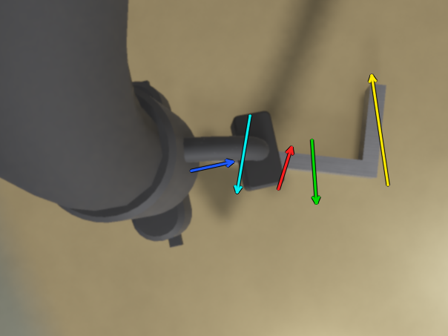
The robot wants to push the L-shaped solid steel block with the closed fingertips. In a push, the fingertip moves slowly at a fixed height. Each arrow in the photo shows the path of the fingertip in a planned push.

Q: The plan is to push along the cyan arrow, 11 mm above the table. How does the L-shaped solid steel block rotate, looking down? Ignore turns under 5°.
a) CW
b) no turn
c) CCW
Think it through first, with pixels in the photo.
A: The push goes from (250, 115) to (237, 192).
In the photo, it goes mostly down.
The center of mass is at (312, 150).
The push's line passes left of the center of mass.
Pushing down, left of the center of mass, turns it counterclockwise.
Answer: c
